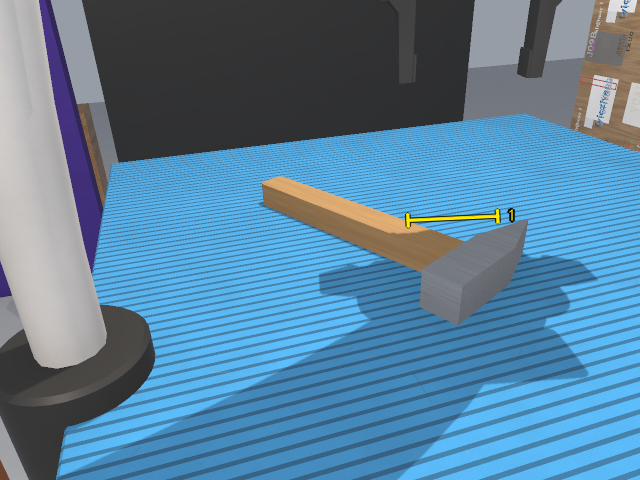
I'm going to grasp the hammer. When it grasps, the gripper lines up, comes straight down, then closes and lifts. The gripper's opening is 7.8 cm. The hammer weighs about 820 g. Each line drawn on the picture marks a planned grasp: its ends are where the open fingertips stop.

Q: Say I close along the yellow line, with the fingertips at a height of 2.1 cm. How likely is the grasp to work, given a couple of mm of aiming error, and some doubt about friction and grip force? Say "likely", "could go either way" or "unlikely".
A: unlikely
